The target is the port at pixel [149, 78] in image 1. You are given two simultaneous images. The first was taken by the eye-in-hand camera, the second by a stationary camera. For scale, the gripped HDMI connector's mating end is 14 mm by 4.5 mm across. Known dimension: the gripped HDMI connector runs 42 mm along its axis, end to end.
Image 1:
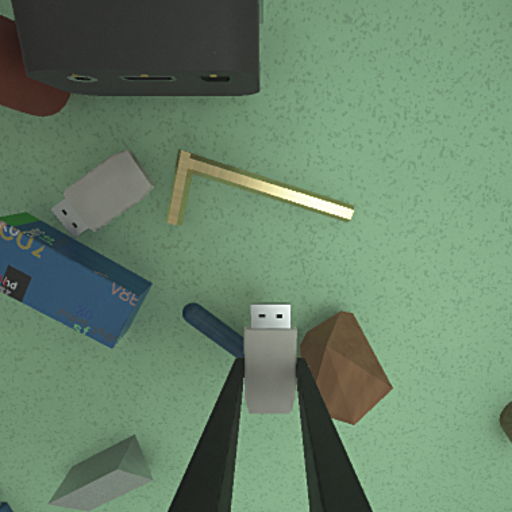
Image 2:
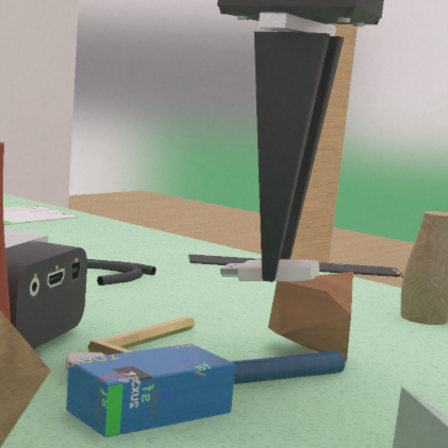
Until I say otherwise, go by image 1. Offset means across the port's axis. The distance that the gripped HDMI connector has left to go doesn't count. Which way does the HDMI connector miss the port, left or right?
right
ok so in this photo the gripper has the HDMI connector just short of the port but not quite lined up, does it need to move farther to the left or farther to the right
farther to the left
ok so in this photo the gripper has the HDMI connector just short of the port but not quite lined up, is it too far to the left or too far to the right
too far to the right
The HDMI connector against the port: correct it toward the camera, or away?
away
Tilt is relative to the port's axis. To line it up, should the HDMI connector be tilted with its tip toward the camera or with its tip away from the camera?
Tilt it 9° with its tip toward the camera.
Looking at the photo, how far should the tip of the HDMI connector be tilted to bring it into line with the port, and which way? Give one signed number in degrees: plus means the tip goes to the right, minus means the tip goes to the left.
-2°
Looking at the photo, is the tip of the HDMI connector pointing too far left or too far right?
It's pointing too far right.
